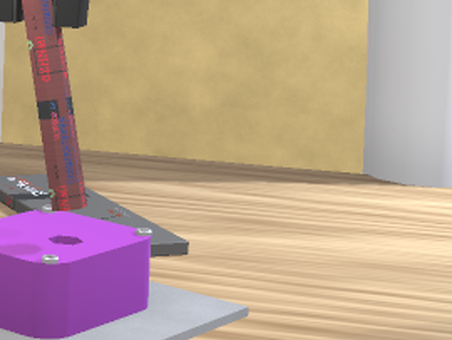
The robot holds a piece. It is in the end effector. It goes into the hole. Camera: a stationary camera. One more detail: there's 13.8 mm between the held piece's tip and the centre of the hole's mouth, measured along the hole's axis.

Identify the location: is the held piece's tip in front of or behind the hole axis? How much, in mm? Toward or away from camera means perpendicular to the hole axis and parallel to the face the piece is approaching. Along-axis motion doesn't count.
Can't tell exactly from this view: somewhere between 7 mm in front and 4 mm behind. A closer look or another angle would help.
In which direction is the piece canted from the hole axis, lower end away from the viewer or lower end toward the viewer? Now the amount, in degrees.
Toward, 6 deg
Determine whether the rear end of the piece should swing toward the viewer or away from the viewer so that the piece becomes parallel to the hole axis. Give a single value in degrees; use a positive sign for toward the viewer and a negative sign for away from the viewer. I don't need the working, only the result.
6
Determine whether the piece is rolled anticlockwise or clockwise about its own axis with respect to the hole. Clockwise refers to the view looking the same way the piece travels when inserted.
Anticlockwise
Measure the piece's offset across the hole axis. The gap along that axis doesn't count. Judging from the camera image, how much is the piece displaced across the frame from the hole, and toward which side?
1 mm toward the right
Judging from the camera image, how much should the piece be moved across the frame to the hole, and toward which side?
1 mm toward the left
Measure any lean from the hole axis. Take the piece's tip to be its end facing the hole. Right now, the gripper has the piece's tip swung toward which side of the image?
Right
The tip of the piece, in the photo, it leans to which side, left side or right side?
right
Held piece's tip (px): (69, 208)
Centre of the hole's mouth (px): (65, 240)
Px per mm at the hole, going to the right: 2.6
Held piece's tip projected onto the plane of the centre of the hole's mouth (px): (68, 243)
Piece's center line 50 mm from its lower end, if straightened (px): (74, 81)
